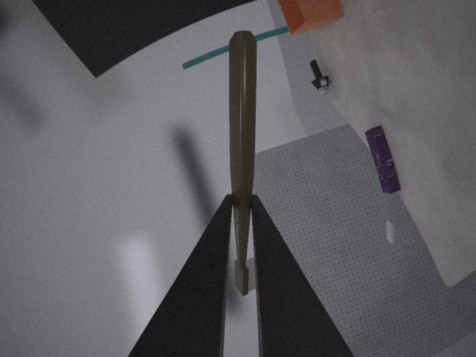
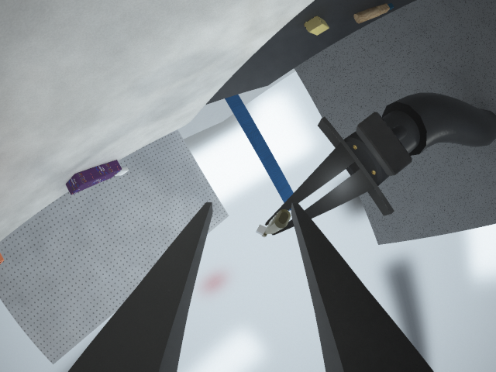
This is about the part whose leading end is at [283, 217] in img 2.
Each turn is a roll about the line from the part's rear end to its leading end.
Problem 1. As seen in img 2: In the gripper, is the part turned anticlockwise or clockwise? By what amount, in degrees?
anticlockwise, 29.1 degrees
